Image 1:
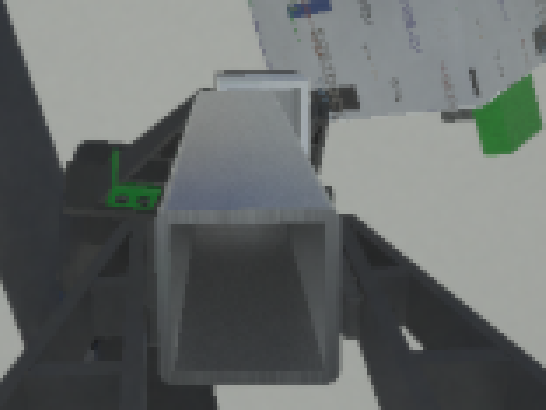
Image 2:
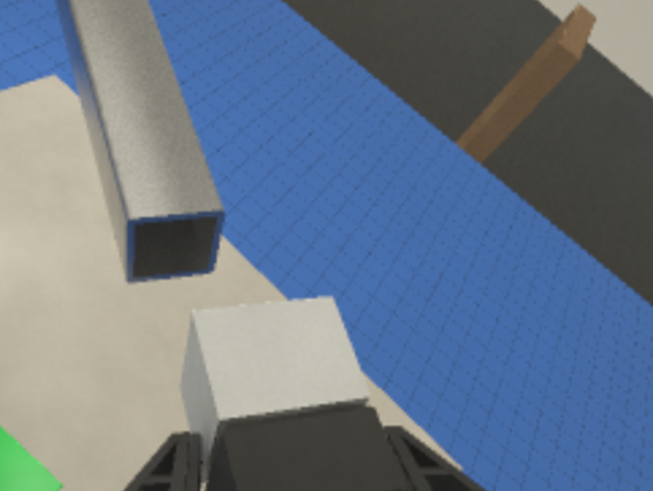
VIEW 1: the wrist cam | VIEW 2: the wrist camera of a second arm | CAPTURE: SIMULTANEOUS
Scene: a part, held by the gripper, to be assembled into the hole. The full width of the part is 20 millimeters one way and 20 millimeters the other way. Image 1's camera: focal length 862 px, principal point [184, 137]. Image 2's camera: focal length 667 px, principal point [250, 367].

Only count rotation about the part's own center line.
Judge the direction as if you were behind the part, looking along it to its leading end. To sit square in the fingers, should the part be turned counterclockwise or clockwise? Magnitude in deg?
0°
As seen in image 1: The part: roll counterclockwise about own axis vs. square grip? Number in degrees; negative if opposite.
0
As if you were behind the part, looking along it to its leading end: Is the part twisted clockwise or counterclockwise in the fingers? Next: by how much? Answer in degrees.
0°
